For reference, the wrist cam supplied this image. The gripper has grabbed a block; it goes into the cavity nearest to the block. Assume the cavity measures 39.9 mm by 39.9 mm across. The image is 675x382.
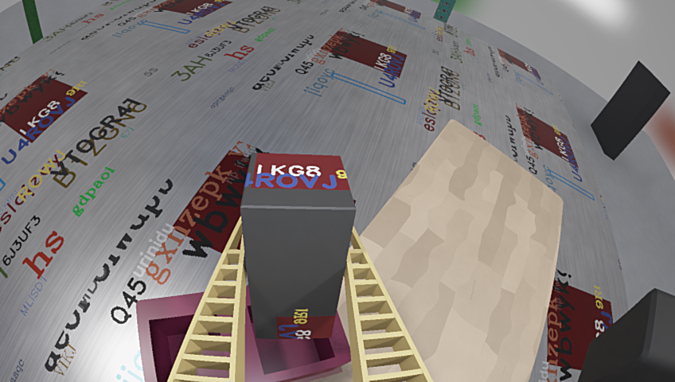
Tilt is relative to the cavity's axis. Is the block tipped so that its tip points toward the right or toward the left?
Its tip points toward the right.
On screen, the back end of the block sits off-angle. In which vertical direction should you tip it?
Down
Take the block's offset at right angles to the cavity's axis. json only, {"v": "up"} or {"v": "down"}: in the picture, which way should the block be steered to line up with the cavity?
{"v": "down"}
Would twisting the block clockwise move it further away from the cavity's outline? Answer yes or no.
Yes
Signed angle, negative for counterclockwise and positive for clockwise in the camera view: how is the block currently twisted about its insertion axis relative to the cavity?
14°
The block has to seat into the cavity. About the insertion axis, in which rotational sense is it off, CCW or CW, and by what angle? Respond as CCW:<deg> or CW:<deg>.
CW:14
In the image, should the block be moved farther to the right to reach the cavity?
Yes
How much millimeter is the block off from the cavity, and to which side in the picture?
2 mm to the left
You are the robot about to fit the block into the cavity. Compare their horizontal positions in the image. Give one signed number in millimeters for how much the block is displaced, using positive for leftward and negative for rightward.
+2 mm
